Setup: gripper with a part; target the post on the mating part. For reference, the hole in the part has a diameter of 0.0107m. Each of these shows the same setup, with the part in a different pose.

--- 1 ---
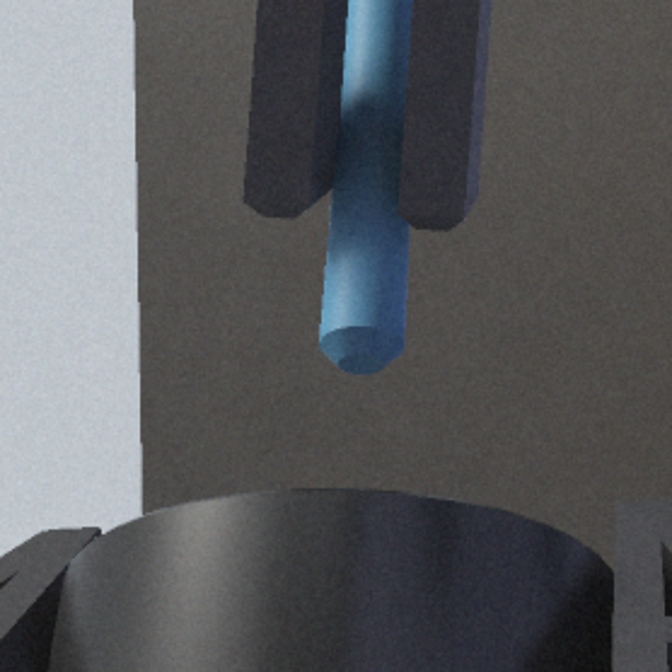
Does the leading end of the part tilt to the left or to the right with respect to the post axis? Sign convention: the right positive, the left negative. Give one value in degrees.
0
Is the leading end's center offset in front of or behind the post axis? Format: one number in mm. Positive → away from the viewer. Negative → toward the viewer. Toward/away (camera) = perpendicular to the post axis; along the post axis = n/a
0.0
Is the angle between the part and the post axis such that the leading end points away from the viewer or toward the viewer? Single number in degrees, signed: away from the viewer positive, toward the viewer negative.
0
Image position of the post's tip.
(360, 364)

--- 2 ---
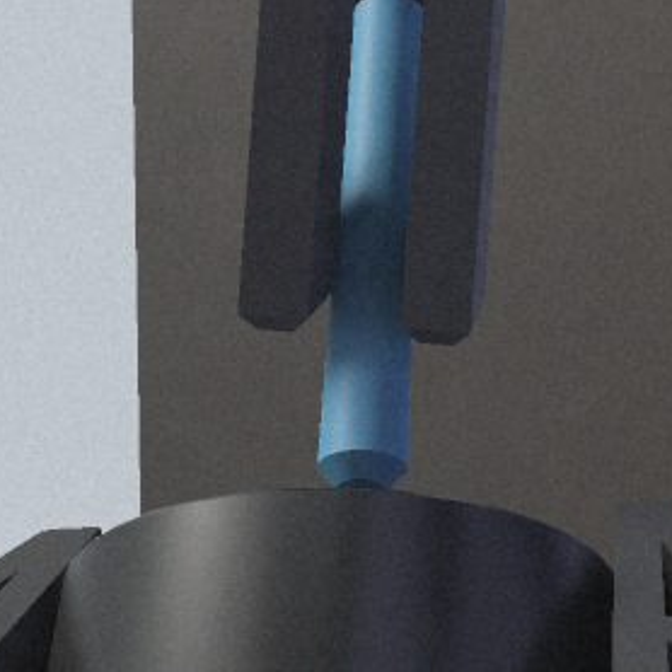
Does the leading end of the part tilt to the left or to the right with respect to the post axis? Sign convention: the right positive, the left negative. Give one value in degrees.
0
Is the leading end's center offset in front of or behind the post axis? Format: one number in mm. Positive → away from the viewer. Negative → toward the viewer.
-0.1
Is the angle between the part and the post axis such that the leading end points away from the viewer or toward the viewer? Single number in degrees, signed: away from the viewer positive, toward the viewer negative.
0
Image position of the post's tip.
(361, 488)

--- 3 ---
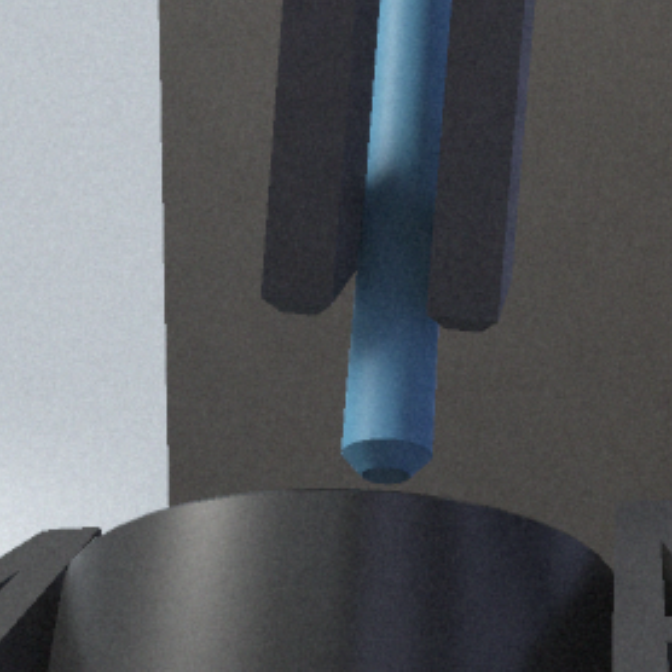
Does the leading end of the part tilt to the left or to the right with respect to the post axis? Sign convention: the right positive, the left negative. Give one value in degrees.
-1
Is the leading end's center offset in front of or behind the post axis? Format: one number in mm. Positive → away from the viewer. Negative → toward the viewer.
2.0
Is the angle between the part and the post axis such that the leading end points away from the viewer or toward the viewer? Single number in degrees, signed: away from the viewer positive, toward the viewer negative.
4
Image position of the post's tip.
(385, 475)

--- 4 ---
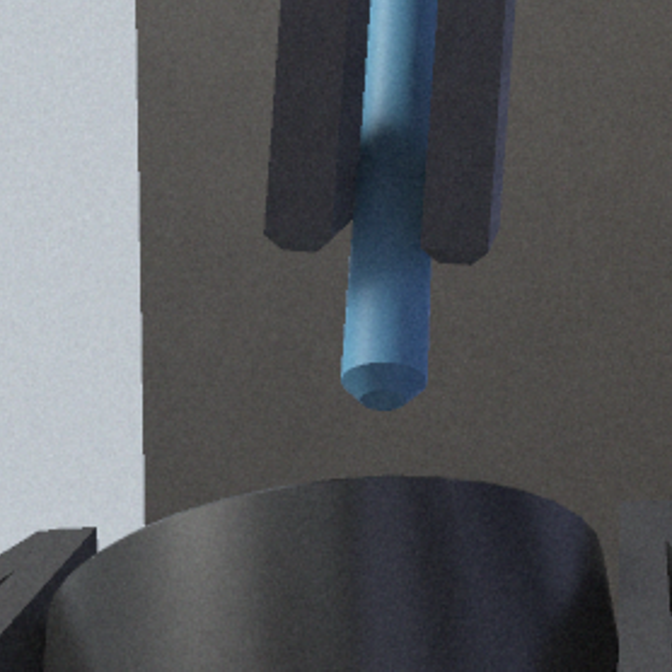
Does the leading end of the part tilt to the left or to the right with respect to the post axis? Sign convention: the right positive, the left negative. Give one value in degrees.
-8
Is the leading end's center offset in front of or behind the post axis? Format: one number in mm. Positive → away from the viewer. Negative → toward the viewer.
-0.1
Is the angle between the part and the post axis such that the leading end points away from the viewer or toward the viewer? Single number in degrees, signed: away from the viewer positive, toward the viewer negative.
2
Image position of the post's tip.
(383, 400)

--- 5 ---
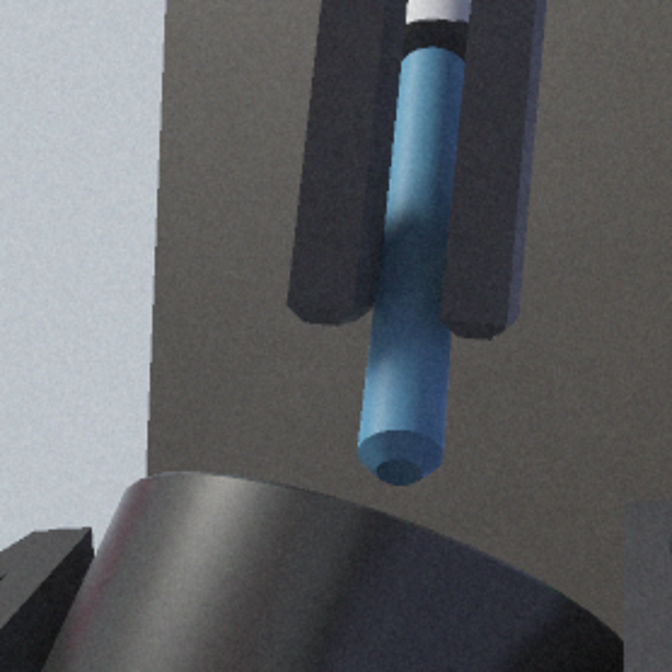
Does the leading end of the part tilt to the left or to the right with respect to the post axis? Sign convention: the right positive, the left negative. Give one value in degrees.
15
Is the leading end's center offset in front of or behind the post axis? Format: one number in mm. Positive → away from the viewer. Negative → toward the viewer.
-1.9
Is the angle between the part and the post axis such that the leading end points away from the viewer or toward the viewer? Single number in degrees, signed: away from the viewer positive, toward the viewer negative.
-15
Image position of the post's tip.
(398, 472)

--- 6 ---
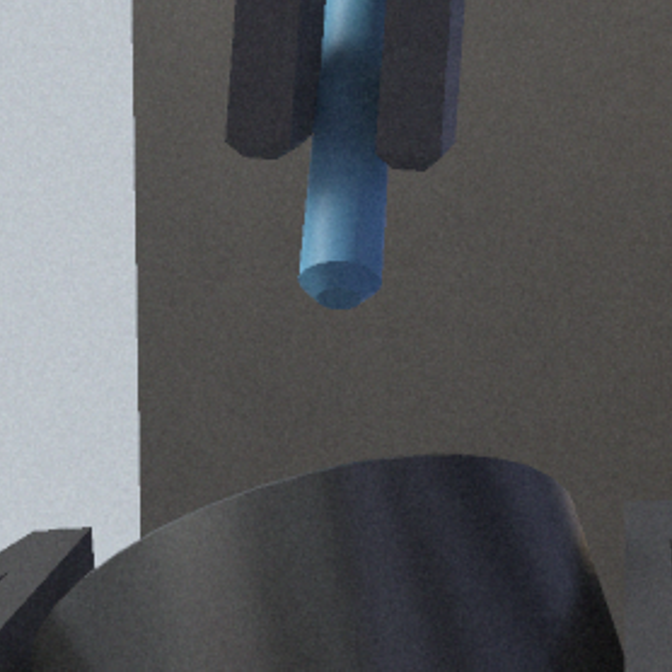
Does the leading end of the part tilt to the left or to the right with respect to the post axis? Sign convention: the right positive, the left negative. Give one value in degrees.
-16
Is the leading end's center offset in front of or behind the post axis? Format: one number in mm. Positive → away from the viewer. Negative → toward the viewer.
0.2
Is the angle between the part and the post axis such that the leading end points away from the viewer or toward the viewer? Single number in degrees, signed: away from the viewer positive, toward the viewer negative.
4
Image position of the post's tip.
(338, 299)

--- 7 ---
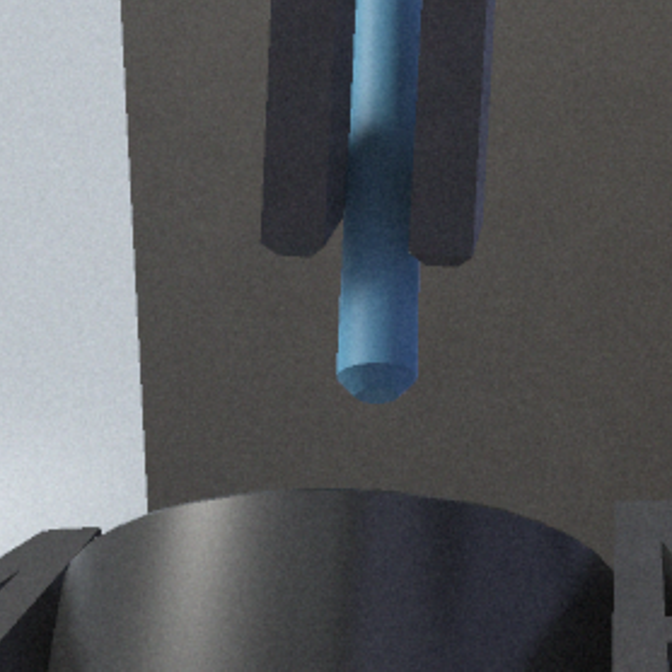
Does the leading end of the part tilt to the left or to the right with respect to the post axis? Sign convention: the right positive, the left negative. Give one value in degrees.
2
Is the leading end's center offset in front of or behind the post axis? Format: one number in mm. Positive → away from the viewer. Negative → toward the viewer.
-9.8
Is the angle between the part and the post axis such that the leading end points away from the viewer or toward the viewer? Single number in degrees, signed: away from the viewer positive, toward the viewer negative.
5
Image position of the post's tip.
(376, 395)

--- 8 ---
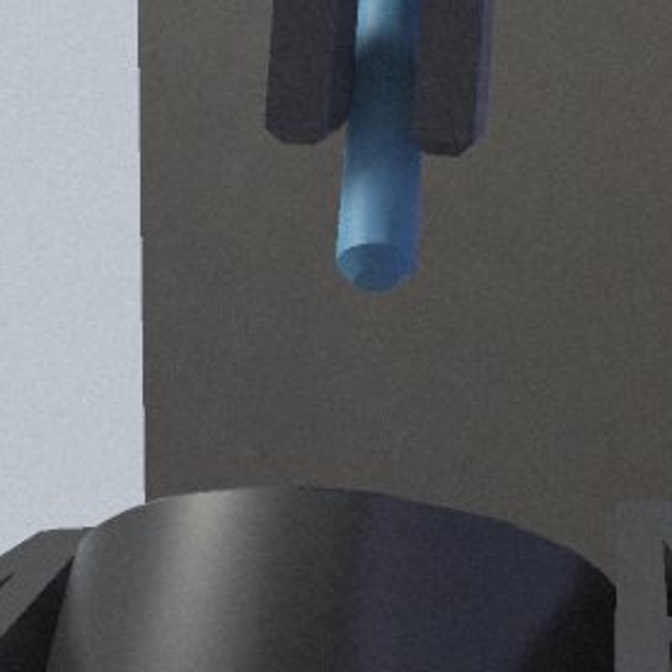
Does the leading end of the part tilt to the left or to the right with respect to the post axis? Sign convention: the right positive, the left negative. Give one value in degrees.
4
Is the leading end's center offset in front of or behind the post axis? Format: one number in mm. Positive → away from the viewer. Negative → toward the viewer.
-2.1
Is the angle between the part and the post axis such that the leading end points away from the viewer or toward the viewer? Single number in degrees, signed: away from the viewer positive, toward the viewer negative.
-1
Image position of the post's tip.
(375, 280)
